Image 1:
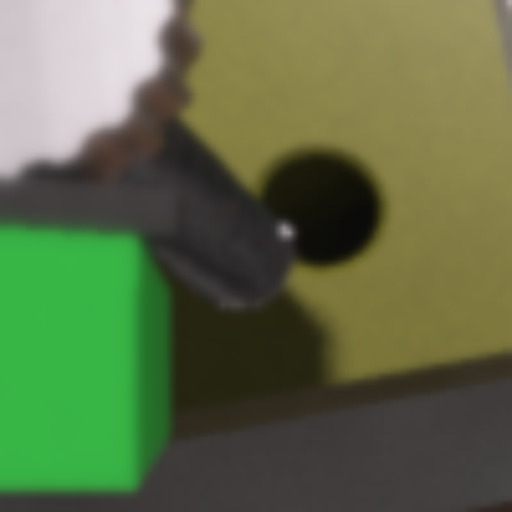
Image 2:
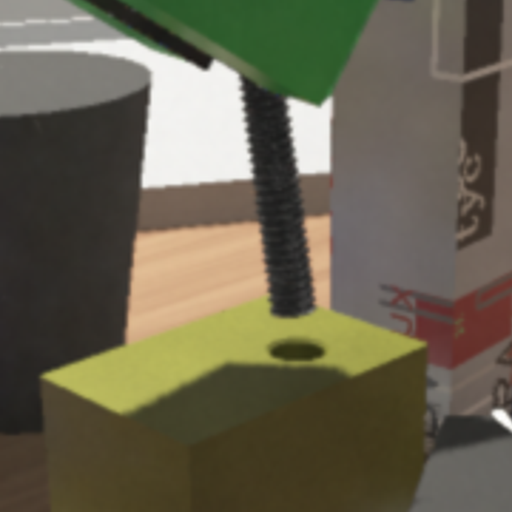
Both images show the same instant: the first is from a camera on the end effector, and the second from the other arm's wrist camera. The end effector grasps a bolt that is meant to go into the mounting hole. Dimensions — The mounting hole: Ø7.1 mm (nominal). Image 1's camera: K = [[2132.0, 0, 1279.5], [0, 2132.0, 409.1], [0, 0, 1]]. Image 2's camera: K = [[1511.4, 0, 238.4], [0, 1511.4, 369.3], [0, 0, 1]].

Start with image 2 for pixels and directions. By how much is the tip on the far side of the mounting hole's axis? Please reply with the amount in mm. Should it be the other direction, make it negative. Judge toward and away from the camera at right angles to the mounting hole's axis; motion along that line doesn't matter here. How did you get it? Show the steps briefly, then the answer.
Tip at [294, 312], mounting hole at [297, 349]
Gap along the axis ≈ 6.8 mm
Pushed straight in, it lands at [294, 364]
Its miss has a component of 15.1 px towards the camera
Scale that way ≈ 3.17 px/mm
Offset = 15.1 / 3.17 = 4.8 mm
=> -4.8

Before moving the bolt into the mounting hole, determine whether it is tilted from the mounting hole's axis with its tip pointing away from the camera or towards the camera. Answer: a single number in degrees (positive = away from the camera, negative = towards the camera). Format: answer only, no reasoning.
-6

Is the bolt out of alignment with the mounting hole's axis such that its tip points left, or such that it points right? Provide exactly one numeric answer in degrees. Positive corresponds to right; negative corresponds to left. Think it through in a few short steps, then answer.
Tip at [294, 312]
20 mm back along its center line: [271, 148]
If it were straight, that would be at [293, 150]
The difference has a component of 21.8 px left
At about 8.65 px/mm, that's 21.8 / 8.65 = 2.5 mm
Its rear end leans asin(2.5 / 20) = 7° that way, so its tip points right
=> 7

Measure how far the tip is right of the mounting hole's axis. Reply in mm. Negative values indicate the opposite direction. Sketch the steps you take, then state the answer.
Tip at [294, 312], mounting hole at [297, 349]
Gap along the axis ≈ 6.8 mm
Pushed straight in, it lands at [294, 364]
Its miss has a component of 3.4 px left
Scale that way ≈ 8.1 px/mm
Offset = 3.4 / 8.1 = 0.4 mm
=> -0.4
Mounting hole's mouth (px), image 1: [318, 210]
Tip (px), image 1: [241, 259]
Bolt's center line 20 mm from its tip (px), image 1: [135, 159]
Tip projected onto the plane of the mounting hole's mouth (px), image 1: [265, 269]

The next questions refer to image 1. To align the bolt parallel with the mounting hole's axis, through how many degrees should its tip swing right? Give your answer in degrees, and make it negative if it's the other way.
-3
